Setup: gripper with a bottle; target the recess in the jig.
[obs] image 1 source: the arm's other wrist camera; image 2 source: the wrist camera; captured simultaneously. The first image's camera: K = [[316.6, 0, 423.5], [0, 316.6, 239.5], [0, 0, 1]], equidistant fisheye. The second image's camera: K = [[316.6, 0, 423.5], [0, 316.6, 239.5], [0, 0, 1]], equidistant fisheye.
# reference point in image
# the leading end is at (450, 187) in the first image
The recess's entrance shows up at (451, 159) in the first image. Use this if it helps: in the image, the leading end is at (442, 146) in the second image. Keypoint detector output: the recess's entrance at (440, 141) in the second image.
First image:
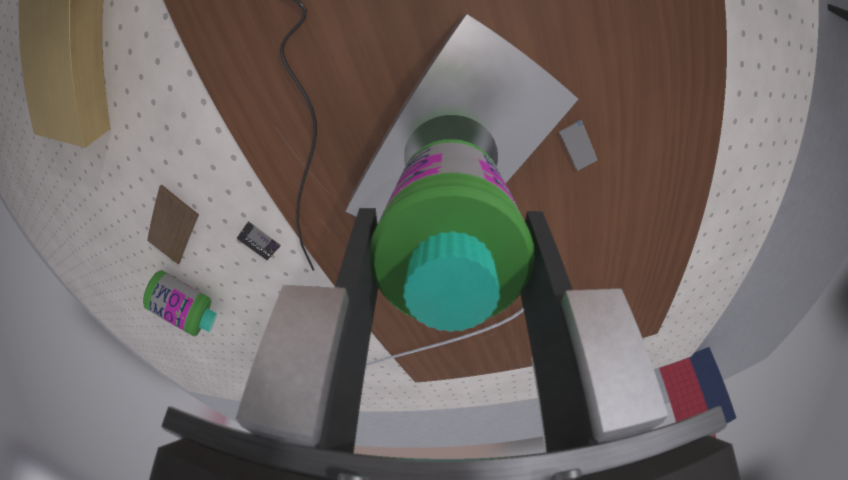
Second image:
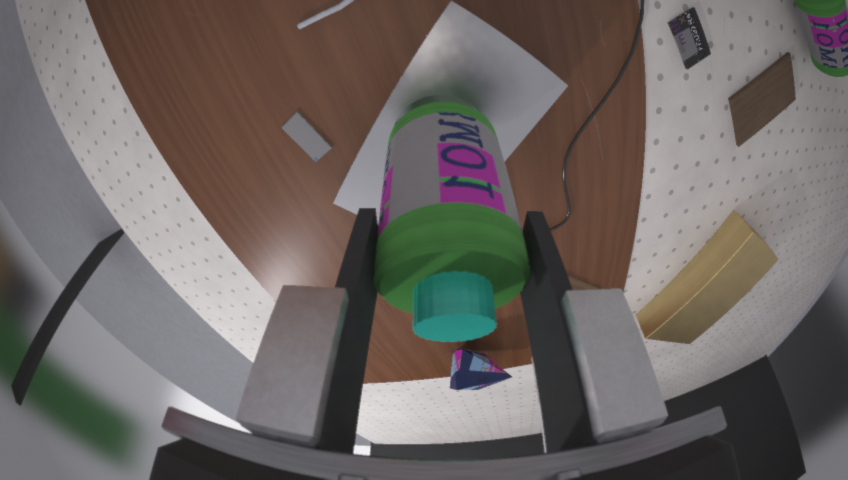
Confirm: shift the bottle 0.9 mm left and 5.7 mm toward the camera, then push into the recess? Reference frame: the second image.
No. That move goes the wrong way. Tilt the bottle's rear end 13° toward the camera, pivoting on its leading end. Move the bottle 0.9 mm left and 5.7 mm away from the camera. Then slide it straight in.
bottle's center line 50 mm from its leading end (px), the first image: (451, 238)
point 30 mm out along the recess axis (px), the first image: (453, 191)
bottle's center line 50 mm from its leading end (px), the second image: (449, 241)
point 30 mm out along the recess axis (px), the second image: (441, 170)
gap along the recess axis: 18.0 mm
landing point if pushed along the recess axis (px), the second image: (442, 130)
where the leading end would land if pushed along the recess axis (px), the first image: (449, 169)
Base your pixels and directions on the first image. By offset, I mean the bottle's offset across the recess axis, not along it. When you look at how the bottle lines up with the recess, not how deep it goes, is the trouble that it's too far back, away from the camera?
Yes
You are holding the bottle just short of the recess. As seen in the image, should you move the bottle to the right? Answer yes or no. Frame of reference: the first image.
Yes
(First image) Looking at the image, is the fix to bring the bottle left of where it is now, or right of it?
The fix is to bring it right.
